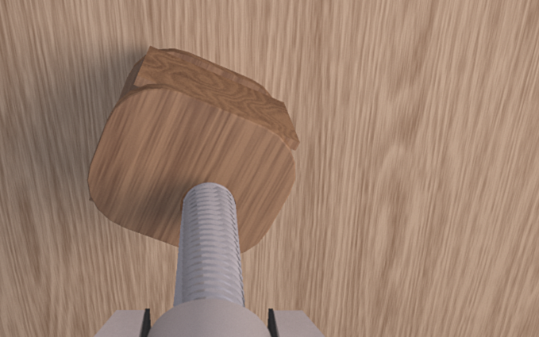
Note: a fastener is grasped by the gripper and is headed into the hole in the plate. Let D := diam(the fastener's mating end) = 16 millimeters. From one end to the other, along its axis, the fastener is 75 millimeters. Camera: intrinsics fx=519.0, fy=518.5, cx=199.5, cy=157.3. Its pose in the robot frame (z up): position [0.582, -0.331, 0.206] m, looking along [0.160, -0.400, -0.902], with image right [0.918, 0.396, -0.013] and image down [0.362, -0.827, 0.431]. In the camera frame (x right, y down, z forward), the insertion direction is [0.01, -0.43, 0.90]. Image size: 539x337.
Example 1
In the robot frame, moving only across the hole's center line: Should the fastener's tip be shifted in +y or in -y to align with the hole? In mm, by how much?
-y, 3.4 mm

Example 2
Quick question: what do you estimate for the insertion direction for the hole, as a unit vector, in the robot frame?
[0.00, 0.00, -1.00]

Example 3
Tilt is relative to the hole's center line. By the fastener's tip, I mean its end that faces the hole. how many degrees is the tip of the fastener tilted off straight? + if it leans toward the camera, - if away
-3°

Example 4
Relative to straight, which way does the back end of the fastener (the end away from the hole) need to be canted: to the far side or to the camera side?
Far side

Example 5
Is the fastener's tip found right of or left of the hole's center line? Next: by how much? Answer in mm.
Right, 0.3 mm

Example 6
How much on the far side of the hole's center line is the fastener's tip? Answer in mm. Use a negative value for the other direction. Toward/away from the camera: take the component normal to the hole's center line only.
-3.6

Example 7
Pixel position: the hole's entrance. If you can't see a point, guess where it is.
[208, 206]

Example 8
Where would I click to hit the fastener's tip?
[209, 204]

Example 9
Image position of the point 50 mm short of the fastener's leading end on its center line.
[209, 314]

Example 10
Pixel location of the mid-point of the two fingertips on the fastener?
[209, 328]

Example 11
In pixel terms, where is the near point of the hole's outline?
[207, 182]

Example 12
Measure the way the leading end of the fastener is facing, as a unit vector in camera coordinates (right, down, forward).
[0.02, -0.39, 0.92]

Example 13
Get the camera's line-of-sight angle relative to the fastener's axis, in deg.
28°

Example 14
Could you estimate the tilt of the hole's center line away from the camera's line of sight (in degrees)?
31°

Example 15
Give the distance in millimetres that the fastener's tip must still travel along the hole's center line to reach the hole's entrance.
4.6 mm

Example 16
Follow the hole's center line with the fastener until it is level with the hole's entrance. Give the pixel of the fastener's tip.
[209, 196]

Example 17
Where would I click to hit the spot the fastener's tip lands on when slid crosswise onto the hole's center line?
[208, 214]
